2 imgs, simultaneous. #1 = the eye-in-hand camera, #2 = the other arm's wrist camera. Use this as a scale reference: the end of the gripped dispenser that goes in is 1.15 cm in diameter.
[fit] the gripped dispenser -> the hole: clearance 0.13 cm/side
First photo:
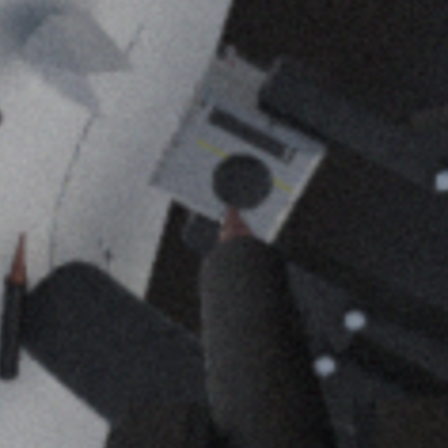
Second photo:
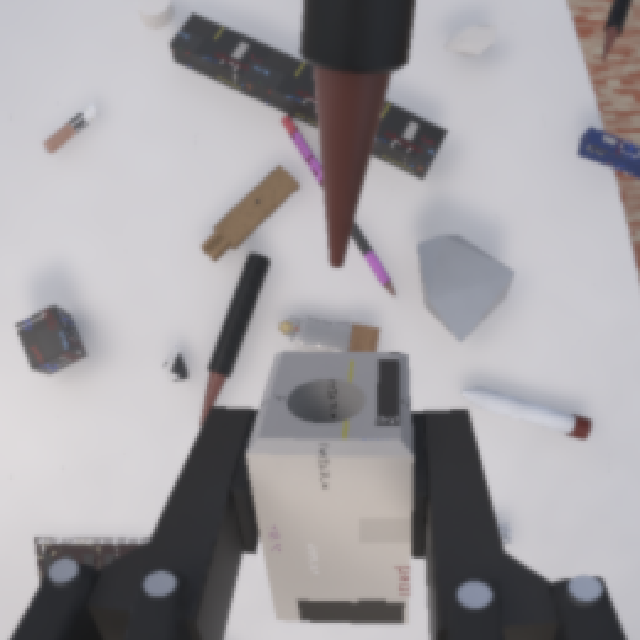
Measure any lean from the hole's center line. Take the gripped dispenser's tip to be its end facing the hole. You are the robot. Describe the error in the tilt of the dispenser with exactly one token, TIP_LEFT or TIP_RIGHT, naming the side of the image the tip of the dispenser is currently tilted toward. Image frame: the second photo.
TIP_LEFT
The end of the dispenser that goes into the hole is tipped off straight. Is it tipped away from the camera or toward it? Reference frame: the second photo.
away
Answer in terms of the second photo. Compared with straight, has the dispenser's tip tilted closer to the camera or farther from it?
Farther from the camera.
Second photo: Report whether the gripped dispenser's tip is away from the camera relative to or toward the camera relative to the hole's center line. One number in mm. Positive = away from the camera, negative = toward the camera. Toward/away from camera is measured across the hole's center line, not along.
1.4
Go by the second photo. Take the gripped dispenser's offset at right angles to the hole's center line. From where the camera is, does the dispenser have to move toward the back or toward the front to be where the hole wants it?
front
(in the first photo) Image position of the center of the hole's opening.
x=242, y=182
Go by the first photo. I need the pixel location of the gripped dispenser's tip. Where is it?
x=232, y=211
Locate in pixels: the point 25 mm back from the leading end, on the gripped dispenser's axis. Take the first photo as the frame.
x=240, y=257
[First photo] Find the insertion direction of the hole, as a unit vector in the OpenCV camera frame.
[-0.04, -0.38, 0.92]
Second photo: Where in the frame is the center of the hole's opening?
x=326, y=400
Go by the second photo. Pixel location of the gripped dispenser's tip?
x=336, y=264
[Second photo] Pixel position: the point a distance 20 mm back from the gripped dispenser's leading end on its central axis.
x=346, y=147
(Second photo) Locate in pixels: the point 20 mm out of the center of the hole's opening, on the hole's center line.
x=320, y=299
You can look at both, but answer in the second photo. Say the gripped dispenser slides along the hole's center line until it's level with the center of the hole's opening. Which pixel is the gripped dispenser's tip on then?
x=341, y=395
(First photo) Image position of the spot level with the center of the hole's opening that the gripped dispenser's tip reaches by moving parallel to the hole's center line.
x=241, y=169
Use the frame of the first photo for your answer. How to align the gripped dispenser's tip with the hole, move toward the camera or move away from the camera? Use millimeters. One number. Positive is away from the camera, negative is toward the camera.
3.0
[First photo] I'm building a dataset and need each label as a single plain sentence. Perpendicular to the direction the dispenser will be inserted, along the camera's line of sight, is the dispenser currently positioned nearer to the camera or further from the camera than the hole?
It is positioned nearer to the camera.
